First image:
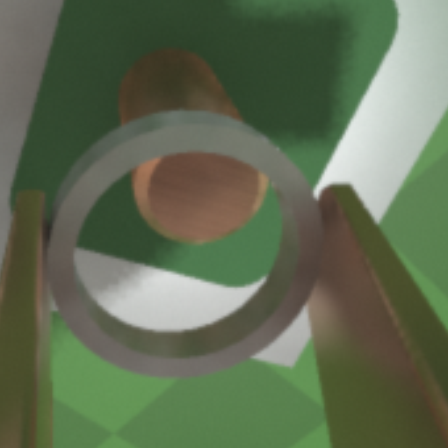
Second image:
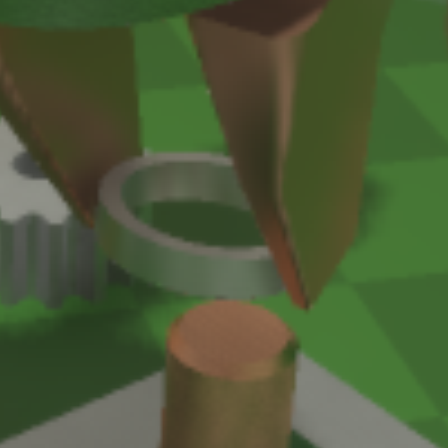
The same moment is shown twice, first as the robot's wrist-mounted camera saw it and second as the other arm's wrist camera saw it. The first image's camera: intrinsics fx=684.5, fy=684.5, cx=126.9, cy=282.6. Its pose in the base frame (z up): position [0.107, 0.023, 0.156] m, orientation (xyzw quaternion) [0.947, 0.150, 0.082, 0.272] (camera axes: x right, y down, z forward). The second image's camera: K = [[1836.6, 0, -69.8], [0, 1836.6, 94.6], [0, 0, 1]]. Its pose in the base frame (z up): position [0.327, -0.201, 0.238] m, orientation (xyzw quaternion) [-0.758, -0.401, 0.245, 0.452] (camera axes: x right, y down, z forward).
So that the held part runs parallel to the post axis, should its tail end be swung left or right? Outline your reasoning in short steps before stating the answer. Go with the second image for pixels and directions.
Leading end at [205, 242]
10 mm back along its center line: [213, 190]
If it were straight, that would be at [209, 191]
The difference has a component of 4.4 px right
At about 6.1 px/mm, that's 4.4 / 6.1 = 0.7 mm
Its tail end leans asin(0.7 / 10) = 4° that way, so its leading end points left
=> left
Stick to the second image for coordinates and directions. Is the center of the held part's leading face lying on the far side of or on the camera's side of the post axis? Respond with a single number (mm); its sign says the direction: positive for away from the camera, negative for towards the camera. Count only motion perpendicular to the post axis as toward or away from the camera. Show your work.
The second image: leading end at [205, 242], post at [233, 331]
The first image: leading end at [178, 240], post at [203, 190]
Let g be the gap along the axis, d the offset away from the second image's camera, and s the offset to the right in the second image
s ≈ -5.8 mm
In the second image it looks 14.2 mm out along the axis: 0.82 g + 0.57 d + 0.01 s = 14.2
In the first image it looks 5.3 mm out along the axis: 0.46 g - 0.89 d - 0.06 s = 5.3
Solving: g = 15.6 mm, d = 2.5 mm
=> 2.5
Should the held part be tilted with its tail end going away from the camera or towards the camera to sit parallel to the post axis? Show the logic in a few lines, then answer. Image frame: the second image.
If it were straight, the held part would be seen about 58° from end-on
It's seen about 62° from end-on
Its tail end leans 62 - 58 = 4° away from the camera, so its leading end points towards the camera
=> towards
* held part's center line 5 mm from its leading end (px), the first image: [184, 254]
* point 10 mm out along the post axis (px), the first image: [214, 218]
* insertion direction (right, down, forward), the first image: [-0.07, -0.54, 0.84]
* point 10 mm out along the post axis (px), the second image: [237, 282]
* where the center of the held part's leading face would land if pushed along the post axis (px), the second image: [199, 319]
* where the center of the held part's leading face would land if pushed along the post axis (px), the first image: [165, 193]
